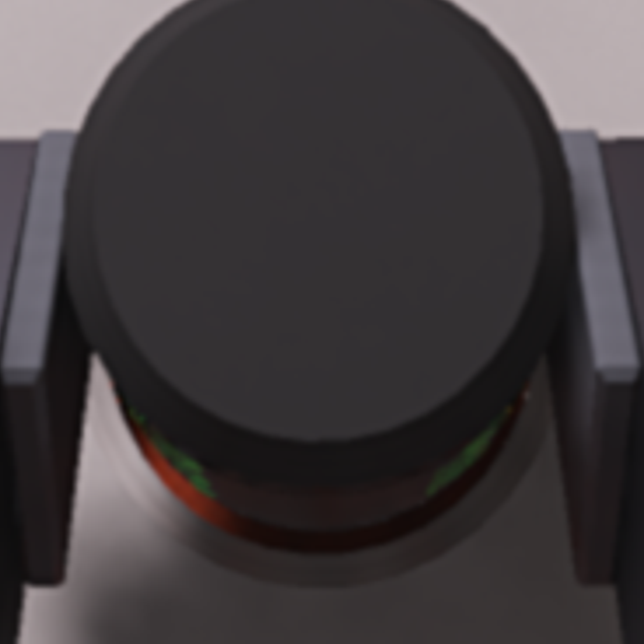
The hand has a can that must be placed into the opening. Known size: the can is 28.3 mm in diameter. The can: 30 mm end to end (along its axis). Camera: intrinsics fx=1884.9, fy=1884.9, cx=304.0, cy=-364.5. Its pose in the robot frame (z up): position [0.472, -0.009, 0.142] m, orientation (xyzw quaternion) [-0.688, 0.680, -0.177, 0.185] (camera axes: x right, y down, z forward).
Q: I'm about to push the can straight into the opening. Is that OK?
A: Yes. It's lined up and straight, so slide it straight in.

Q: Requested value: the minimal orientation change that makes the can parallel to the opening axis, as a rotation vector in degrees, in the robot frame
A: [0, 0, 0]

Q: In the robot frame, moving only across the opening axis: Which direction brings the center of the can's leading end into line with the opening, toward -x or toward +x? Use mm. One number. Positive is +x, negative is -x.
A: -0.5

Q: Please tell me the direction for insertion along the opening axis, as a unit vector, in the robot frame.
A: [0.00, 0.00, -1.00]
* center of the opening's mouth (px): (319, 311)
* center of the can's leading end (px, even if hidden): (319, 304)
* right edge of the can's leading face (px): (497, 303)
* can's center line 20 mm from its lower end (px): (318, 239)
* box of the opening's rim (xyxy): [103, 97, 537, 552]
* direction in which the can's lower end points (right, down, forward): [0.01, 0.50, 0.87]
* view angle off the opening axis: 10°
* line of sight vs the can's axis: 10°
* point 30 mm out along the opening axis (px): (319, 210)

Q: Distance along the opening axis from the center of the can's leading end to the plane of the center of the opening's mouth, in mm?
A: Hard to tell when looking along the axis: roughly 0 to 6 mm. A look from the side would settle it.
